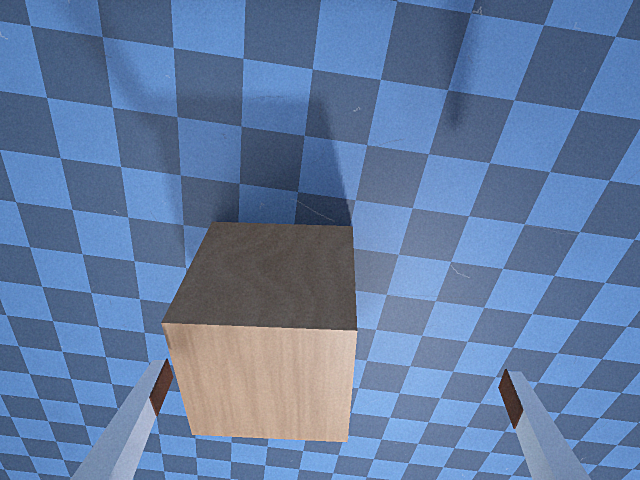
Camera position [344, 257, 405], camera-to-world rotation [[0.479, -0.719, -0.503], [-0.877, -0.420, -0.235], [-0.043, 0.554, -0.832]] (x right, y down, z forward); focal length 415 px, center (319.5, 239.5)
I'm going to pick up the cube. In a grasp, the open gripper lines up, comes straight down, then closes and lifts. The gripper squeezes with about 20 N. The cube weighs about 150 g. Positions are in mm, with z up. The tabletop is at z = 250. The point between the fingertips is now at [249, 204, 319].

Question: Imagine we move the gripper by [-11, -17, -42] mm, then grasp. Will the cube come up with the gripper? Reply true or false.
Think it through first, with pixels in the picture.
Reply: Open fingertips: [235, 317] and [482, 323]
Their height above the table: 27 mm
Way in: a finger hits the cube at [210, 379].
Answer: false
